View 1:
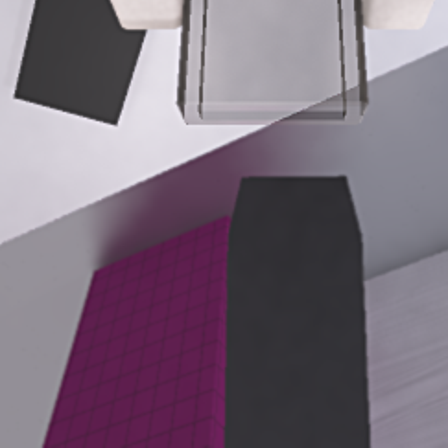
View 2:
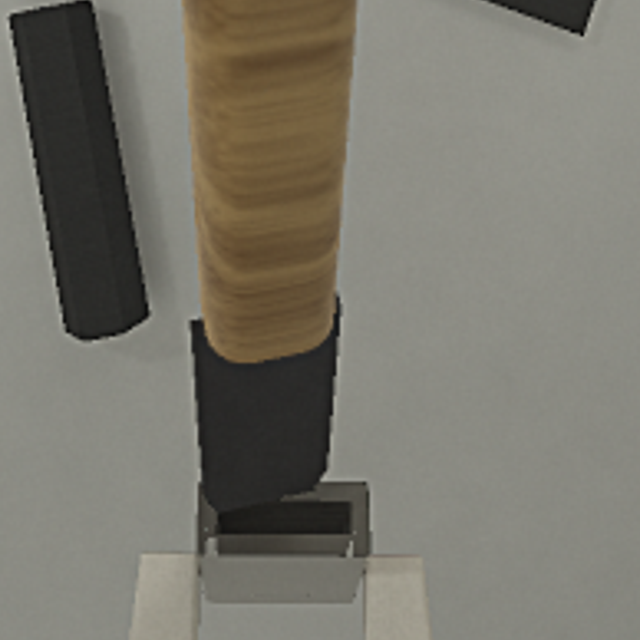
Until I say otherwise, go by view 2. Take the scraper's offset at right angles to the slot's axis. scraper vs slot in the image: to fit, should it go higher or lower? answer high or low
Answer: low

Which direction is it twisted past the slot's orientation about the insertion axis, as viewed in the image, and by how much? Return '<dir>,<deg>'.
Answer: counterclockwise,13

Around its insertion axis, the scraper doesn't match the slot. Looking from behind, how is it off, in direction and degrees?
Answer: Counter-clockwise by 13°

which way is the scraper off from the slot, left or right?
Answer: left

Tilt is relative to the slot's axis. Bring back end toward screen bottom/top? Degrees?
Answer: Toward screen bottom, 10°

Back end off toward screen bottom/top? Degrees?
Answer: Toward screen top, 10°
